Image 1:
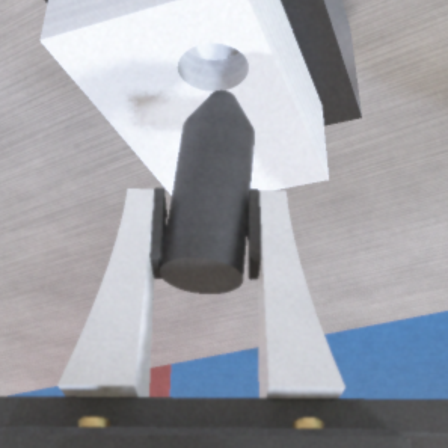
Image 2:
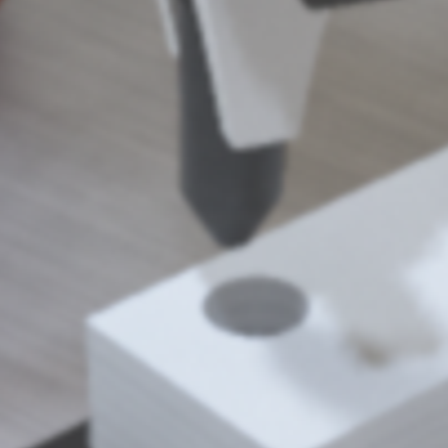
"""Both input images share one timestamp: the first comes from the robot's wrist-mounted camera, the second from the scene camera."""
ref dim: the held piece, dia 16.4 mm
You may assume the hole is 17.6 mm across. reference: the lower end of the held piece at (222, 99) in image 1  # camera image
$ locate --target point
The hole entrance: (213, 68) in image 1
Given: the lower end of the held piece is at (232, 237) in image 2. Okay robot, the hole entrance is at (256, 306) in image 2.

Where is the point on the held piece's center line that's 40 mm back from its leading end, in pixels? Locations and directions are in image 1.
(204, 252)
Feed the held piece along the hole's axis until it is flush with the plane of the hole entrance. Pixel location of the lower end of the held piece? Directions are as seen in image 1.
(223, 59)
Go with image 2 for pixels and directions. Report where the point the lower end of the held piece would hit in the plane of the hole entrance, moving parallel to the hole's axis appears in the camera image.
(233, 302)
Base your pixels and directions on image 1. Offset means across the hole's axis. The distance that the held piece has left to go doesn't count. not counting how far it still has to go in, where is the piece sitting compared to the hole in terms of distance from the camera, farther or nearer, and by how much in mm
nearer, 3.1 mm
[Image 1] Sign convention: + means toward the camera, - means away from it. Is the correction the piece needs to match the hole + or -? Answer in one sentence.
The correction is -.
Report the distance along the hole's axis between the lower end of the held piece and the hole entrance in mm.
12.3 mm
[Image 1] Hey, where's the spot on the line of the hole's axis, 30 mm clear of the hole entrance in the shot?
(211, 170)
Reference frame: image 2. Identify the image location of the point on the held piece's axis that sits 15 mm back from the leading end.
(232, 160)
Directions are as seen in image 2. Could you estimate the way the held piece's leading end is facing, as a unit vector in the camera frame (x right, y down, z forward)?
[0.00, 0.74, 0.67]
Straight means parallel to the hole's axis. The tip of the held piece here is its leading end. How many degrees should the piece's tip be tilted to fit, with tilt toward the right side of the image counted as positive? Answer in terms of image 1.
-5°
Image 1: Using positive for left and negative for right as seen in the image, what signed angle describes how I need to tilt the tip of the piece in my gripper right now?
5°
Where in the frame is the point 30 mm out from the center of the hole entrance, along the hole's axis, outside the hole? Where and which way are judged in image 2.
(254, 144)
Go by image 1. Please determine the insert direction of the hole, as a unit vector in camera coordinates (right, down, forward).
[0.00, -0.85, 0.53]
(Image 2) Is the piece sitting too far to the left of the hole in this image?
Yes
